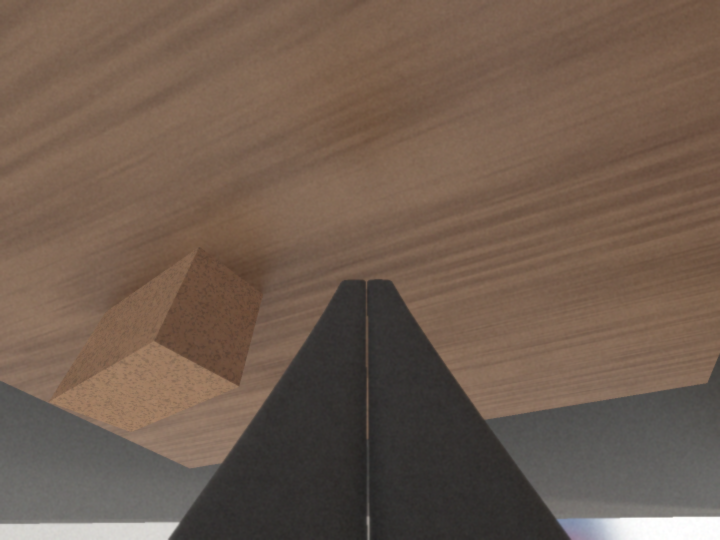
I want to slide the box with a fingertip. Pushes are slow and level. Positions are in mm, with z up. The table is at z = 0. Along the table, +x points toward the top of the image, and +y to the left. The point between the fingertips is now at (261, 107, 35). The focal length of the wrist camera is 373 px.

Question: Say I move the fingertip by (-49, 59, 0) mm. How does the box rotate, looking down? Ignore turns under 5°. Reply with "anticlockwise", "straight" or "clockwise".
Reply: clockwise

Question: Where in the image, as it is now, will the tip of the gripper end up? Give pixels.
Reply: (195, 384)

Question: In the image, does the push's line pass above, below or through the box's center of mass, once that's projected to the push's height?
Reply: Below it

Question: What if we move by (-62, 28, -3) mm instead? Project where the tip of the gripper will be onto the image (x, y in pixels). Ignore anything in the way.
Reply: (290, 395)
